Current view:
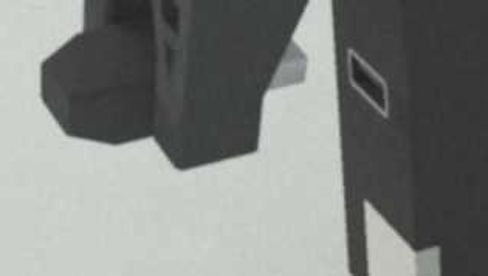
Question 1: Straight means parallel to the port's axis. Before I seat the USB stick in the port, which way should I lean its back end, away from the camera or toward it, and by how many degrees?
Away from the camera, by 6 degrees.

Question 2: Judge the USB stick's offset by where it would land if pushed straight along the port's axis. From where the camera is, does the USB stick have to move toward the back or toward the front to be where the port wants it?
back

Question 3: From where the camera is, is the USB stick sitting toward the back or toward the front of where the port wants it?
front

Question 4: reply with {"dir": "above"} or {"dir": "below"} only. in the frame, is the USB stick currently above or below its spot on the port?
{"dir": "above"}

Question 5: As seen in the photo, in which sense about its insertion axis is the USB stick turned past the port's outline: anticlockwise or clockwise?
clockwise

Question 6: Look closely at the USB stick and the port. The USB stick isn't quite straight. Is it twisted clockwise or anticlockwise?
clockwise

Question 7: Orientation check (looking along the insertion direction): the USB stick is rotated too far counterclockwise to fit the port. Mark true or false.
False
